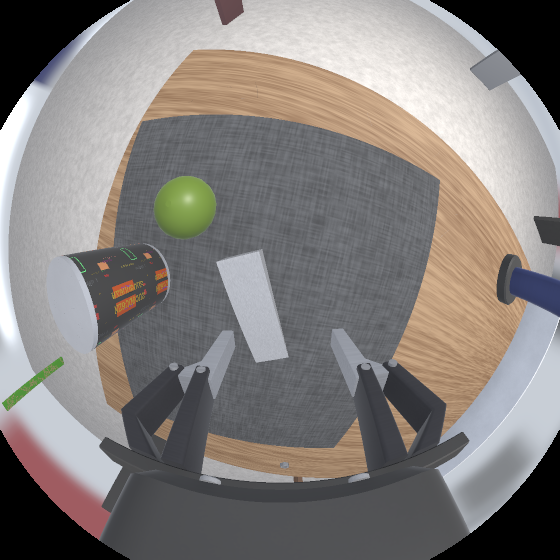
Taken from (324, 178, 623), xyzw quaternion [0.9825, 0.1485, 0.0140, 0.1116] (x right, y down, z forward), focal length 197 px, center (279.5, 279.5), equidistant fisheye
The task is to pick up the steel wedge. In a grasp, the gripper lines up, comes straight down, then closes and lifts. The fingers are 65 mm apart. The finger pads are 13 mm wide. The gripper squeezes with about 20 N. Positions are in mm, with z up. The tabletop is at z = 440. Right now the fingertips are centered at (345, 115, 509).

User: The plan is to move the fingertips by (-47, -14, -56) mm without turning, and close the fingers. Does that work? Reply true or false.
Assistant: false

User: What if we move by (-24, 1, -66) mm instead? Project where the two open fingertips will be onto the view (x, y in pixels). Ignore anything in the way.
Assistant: (225, 297) and (292, 296)

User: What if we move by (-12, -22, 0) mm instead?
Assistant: (213, 358) and (304, 359)
